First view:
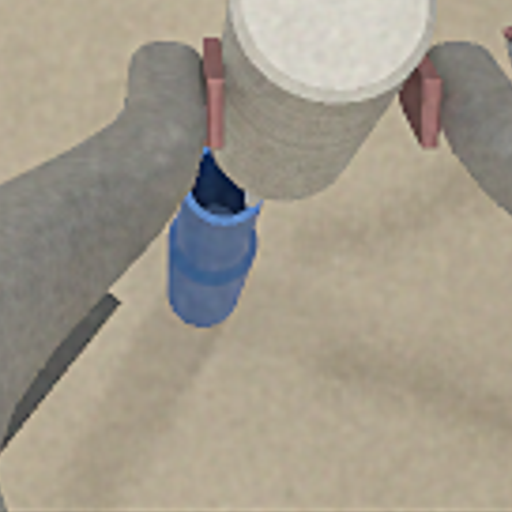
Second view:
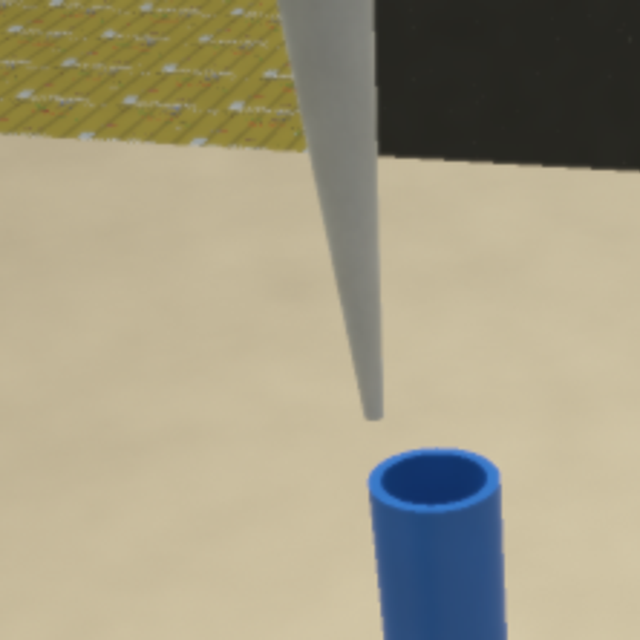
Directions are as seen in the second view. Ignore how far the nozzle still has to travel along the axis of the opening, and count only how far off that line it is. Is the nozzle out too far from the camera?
No
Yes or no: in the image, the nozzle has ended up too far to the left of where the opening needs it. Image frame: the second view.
Yes
